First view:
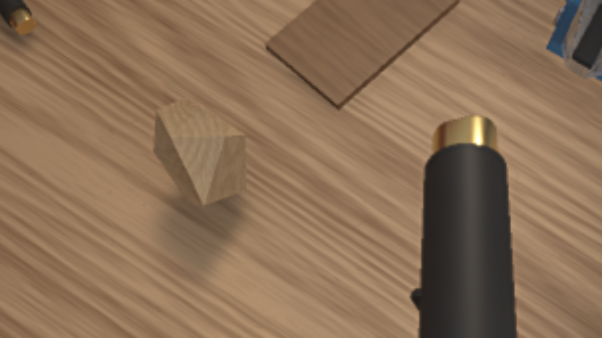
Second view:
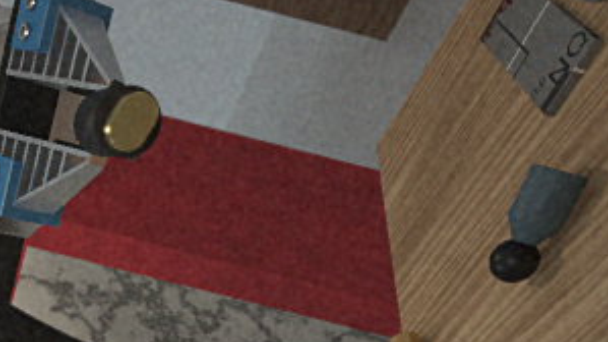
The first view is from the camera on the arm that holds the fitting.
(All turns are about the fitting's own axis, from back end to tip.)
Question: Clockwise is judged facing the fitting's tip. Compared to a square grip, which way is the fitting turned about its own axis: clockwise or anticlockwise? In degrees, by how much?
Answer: 18° clockwise

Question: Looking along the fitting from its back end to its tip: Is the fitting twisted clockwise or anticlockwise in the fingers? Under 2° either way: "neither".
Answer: anticlockwise

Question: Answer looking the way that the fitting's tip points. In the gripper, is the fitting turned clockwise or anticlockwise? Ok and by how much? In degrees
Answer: 18° anticlockwise

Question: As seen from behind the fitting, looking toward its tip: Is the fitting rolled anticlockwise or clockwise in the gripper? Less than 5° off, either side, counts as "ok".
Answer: anticlockwise
